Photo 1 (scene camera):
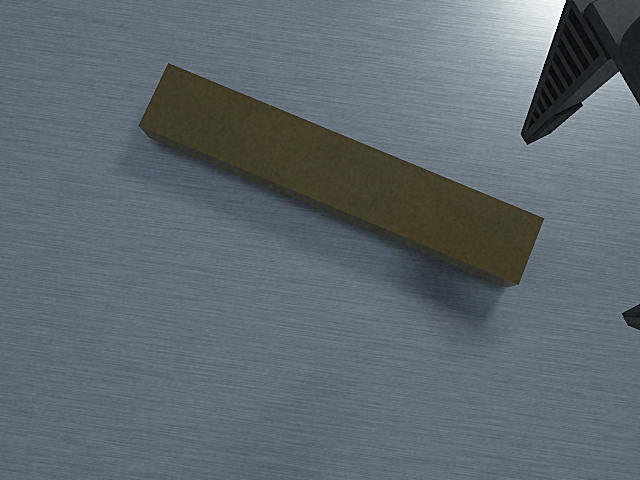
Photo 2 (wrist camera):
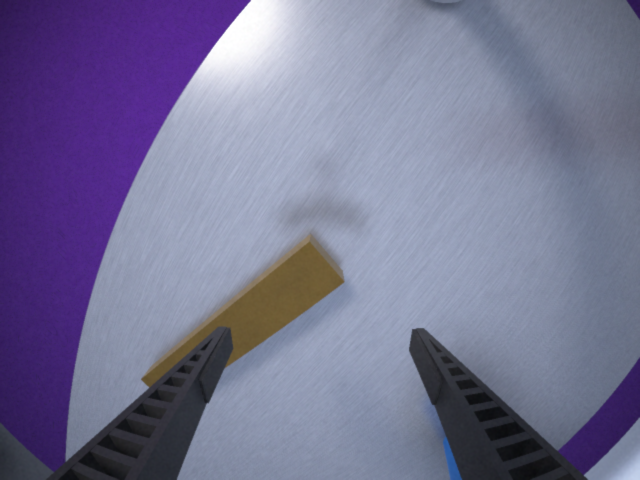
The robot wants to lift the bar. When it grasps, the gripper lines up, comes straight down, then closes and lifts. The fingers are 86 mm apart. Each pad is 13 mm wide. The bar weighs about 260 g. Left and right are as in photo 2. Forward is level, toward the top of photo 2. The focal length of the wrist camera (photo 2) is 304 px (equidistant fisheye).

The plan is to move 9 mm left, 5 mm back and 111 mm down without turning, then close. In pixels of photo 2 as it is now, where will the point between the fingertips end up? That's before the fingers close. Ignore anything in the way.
(311, 271)

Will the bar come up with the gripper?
No

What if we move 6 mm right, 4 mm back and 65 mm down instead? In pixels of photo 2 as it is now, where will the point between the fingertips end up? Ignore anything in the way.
(331, 294)

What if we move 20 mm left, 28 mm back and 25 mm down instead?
(287, 356)
